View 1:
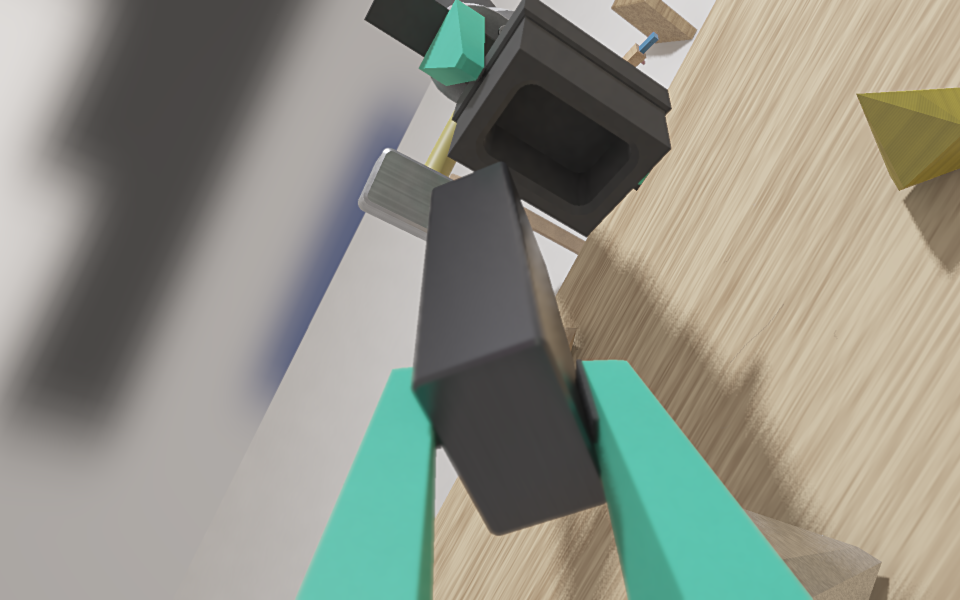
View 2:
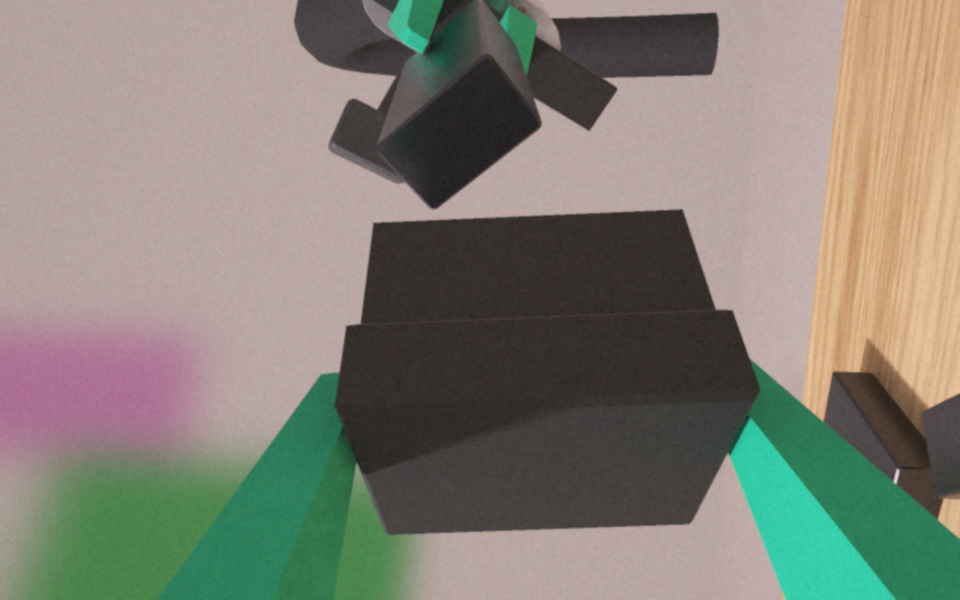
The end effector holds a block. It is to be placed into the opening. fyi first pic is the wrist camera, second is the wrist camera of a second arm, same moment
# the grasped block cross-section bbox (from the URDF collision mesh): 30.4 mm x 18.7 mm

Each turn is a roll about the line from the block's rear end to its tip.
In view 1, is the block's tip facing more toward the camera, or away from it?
Away
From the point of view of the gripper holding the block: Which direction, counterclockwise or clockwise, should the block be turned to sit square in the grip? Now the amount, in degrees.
Clockwise, 21 deg
